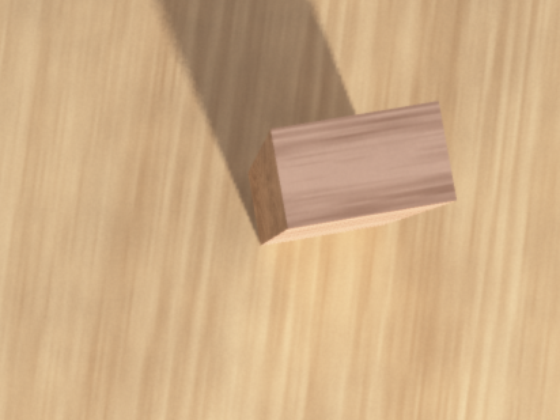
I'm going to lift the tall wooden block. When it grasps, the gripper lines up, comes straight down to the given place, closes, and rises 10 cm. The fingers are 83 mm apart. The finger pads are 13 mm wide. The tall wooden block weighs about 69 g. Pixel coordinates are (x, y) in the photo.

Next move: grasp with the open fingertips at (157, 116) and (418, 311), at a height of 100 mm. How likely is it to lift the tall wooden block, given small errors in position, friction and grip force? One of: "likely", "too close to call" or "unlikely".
unlikely
